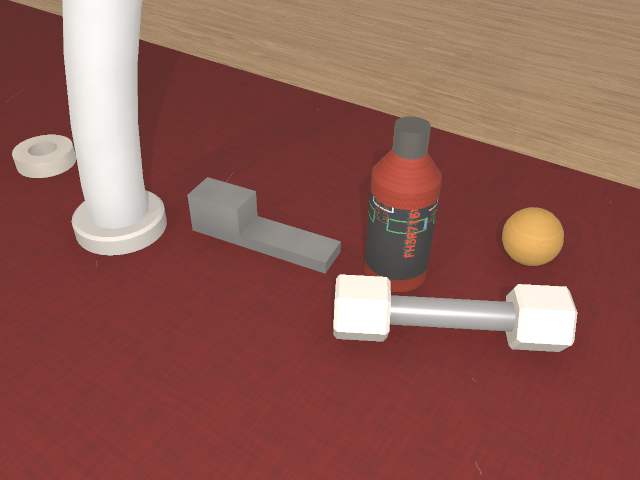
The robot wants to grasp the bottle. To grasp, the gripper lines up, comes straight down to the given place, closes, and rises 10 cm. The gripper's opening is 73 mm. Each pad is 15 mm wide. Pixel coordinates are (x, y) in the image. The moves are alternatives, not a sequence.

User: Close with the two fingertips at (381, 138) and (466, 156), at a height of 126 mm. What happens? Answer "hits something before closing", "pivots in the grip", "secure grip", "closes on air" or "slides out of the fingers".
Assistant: slides out of the fingers

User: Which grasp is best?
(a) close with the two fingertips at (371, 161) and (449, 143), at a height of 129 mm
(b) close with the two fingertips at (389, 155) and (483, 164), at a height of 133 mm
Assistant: (a)

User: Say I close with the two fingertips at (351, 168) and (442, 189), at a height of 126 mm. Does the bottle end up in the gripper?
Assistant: No

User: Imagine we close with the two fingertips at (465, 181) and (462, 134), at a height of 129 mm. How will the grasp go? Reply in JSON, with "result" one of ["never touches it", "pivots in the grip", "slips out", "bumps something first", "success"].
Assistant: {"result": "never touches it"}

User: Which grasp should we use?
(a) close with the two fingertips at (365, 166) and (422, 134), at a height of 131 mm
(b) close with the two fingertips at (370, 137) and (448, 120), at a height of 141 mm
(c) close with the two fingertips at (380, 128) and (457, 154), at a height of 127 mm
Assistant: (a)

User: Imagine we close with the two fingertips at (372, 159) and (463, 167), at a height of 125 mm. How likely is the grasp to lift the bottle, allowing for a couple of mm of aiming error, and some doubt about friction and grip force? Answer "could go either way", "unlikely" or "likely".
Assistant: could go either way
